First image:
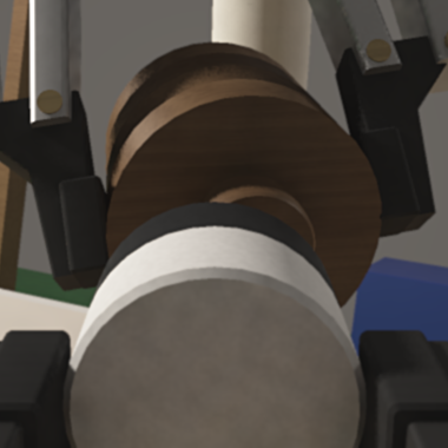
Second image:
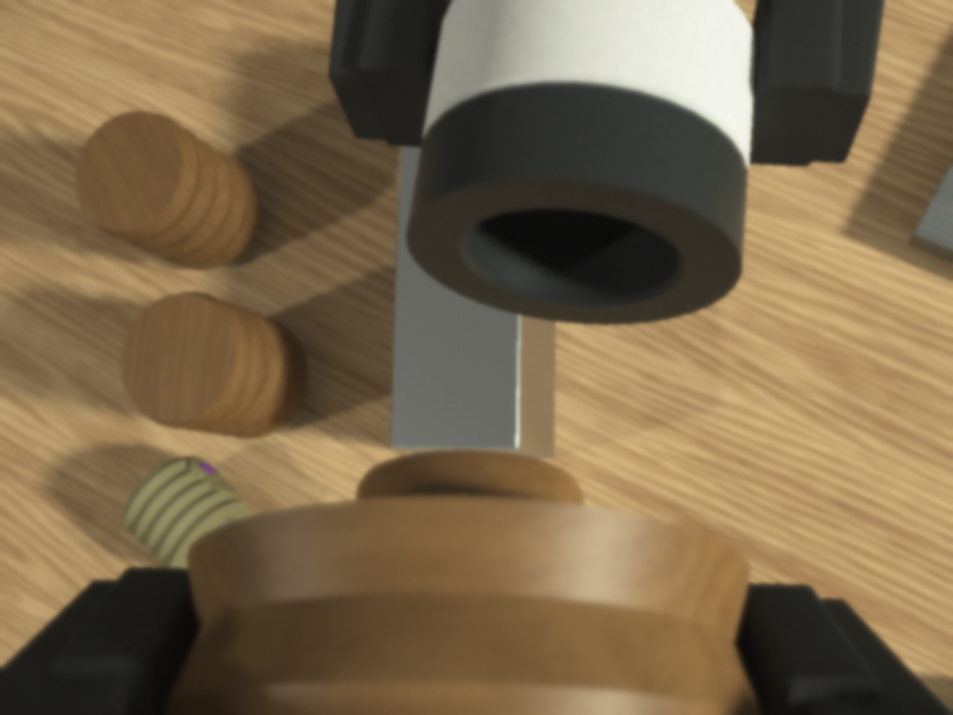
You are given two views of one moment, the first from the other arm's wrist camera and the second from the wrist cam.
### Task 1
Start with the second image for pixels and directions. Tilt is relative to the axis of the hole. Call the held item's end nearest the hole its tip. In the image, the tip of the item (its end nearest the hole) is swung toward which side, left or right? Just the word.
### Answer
left
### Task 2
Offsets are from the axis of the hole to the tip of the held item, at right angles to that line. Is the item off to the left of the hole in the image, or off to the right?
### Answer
It's off to the left.
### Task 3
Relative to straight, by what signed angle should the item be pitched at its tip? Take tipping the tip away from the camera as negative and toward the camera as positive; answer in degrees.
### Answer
+6.1°
